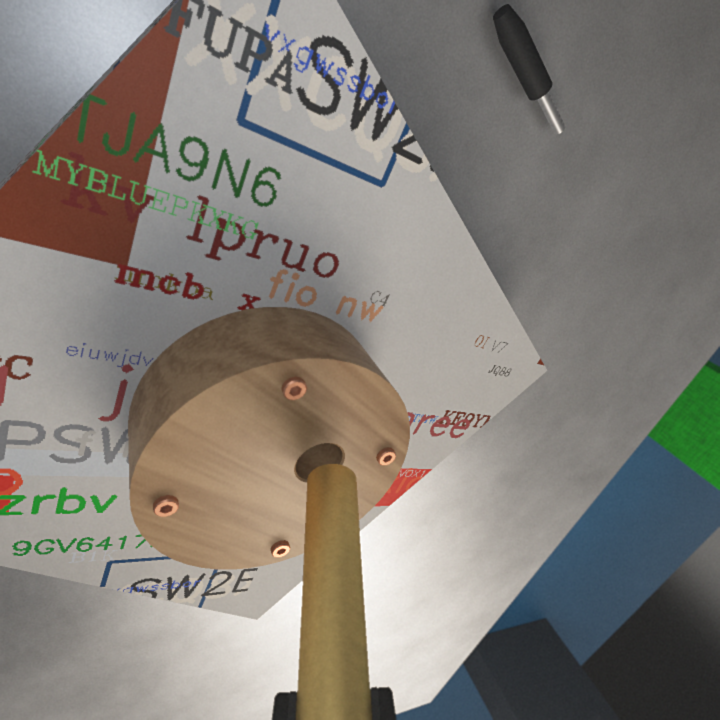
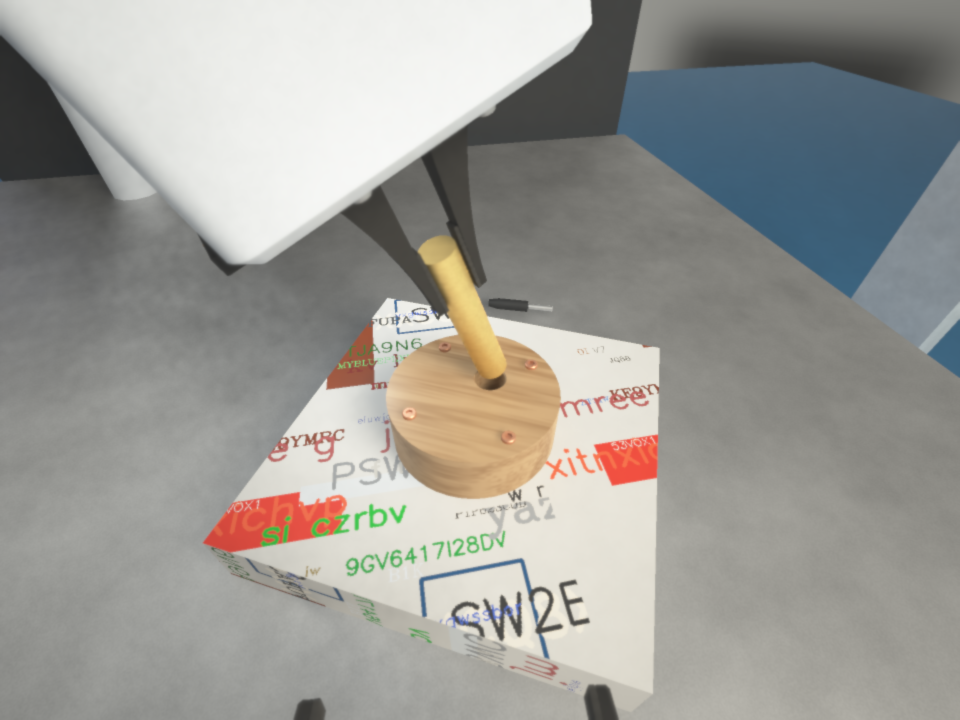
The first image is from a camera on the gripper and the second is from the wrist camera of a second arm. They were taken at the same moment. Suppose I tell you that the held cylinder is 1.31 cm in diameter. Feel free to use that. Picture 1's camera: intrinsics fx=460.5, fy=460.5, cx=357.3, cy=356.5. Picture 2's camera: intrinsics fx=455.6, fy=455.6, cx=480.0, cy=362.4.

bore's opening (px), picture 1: (320, 463)
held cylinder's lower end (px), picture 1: (332, 480)
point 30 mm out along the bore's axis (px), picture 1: (363, 556)
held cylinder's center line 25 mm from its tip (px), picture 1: (332, 569)
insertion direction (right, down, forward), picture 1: [-0.39, -0.53, 0.75]
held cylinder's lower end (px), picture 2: (492, 366)
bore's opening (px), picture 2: (490, 378)
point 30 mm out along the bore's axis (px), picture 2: (491, 326)
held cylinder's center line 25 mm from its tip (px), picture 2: (475, 331)
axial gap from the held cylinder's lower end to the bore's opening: 7.0 mm
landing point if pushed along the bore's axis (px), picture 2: (491, 377)
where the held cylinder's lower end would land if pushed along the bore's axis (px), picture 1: (323, 462)

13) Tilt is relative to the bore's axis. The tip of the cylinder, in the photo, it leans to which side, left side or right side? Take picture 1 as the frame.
right

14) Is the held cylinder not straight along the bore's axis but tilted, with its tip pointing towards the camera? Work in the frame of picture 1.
no
